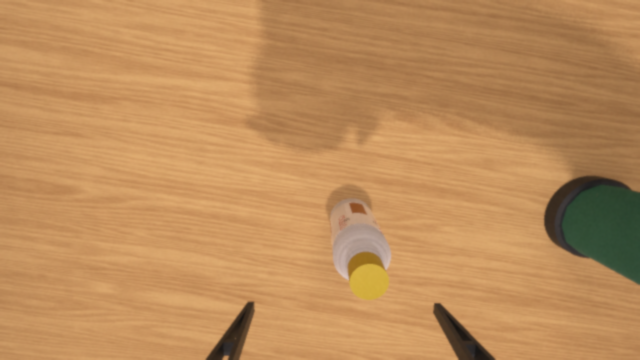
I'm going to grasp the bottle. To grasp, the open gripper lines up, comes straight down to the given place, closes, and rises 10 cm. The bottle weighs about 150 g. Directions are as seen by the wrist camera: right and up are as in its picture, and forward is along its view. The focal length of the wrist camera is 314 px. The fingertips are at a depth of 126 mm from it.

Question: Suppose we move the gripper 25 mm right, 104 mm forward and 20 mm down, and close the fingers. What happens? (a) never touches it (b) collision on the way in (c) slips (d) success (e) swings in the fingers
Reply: d

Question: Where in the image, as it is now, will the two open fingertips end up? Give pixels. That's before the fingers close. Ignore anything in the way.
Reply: (318, 275) and (416, 276)

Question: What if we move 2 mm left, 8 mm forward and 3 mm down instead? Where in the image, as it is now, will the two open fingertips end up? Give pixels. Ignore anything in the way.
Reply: (254, 304) and (422, 306)

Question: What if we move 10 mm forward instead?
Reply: (259, 296) and (424, 298)

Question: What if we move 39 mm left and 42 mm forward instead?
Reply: (198, 275) and (333, 276)

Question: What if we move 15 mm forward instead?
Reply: (261, 292) and (421, 294)
